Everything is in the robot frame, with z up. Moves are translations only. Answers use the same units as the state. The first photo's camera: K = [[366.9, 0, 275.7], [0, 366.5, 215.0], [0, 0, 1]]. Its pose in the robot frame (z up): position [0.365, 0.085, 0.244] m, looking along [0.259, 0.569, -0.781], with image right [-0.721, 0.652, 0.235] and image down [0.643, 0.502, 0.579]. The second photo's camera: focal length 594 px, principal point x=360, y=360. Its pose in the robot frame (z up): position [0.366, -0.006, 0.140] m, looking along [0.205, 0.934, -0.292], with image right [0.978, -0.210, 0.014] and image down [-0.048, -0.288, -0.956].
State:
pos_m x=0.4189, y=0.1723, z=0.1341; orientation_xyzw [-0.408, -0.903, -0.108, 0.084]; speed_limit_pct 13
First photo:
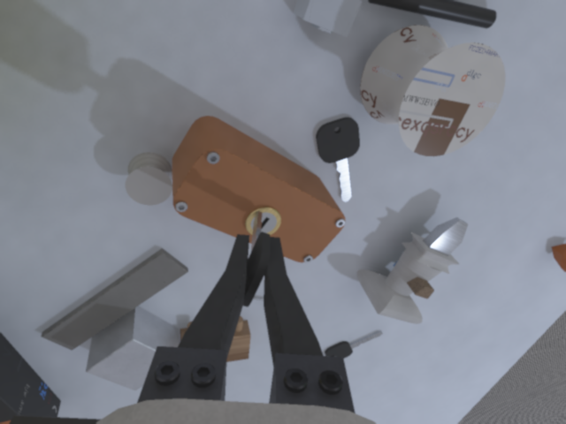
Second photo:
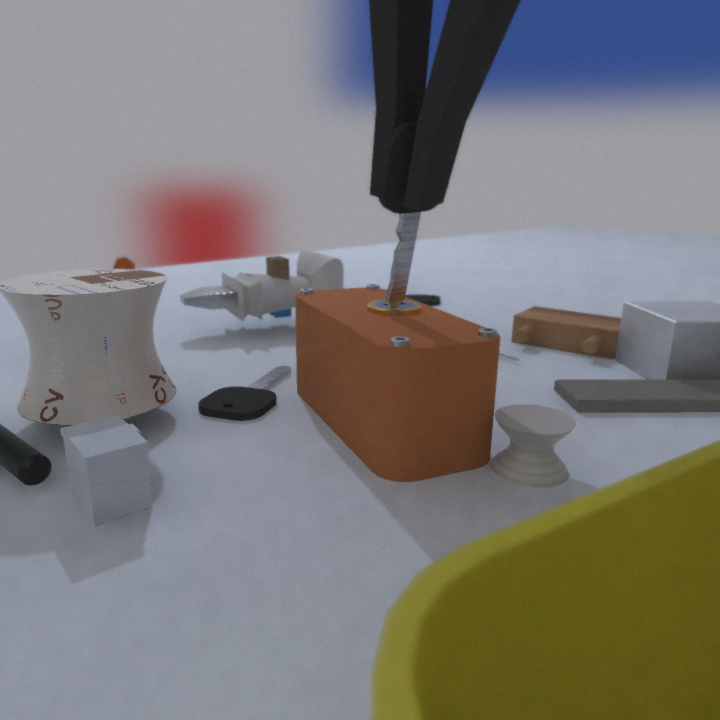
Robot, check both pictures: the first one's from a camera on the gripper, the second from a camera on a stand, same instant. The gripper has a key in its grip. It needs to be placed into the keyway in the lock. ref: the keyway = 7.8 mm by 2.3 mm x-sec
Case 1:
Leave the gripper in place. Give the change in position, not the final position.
x=0.0000, y=0.0000, z=0.0000

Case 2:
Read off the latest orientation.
[-0.408, -0.903, -0.108, 0.084]
